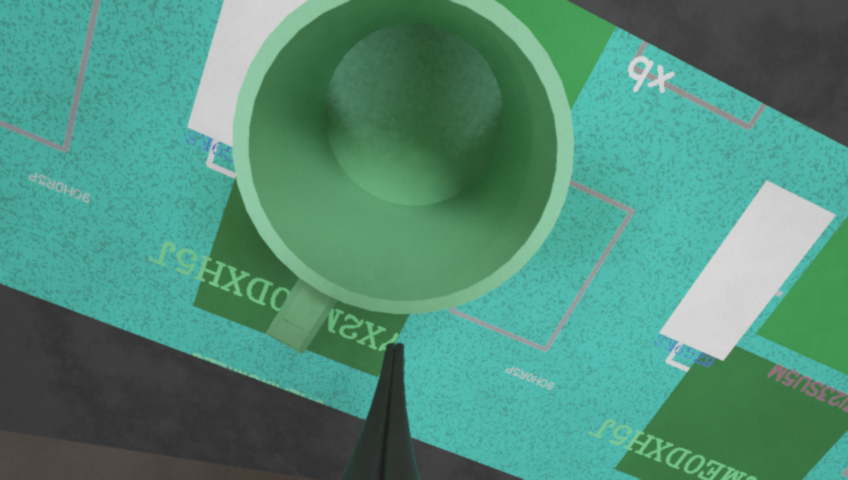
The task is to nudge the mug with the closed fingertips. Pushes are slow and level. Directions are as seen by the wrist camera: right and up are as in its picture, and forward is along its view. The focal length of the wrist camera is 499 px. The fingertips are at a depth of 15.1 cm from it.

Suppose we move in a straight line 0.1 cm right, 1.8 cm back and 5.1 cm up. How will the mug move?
It slides along with almost no turn.
